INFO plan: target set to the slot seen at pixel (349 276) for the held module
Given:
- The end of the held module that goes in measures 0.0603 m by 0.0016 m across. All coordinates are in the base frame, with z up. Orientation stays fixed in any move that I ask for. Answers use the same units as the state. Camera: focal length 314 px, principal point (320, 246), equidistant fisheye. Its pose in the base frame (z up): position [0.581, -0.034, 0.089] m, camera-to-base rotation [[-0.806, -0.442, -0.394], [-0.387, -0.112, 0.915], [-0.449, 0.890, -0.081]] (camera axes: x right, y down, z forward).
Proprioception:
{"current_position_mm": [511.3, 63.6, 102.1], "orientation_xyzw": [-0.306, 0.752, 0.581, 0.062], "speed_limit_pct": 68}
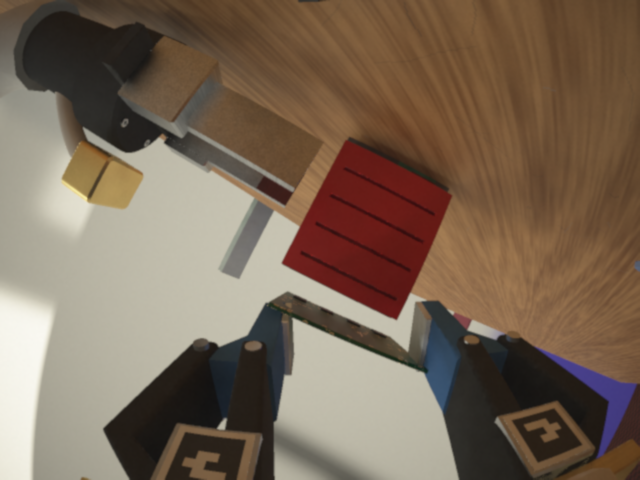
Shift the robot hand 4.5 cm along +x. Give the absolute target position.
[556.3, 63.6, 102.1]
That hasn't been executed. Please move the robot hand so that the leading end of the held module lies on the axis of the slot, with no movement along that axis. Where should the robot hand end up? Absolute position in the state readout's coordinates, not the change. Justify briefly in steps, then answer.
Now at [511.3, 63.6, 102.1]
Move by [3.2, 1.5, -21.6]
x: 511.3 + 3.2 = 514.5
y: 63.6 + 1.5 = 65.1
z: 102.1 - 21.6 = 80.5
Final answer: [514.5, 65.1, 80.5]
